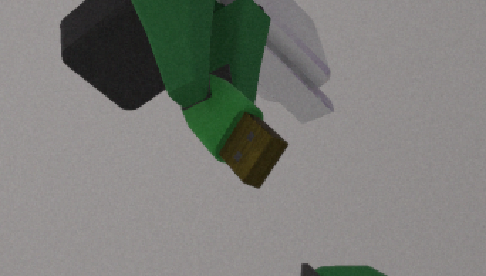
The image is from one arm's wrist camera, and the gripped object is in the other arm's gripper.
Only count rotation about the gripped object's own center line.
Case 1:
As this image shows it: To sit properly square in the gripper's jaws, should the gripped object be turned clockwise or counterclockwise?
clockwise

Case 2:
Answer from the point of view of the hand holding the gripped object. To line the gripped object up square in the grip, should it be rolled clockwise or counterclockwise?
counterclockwise
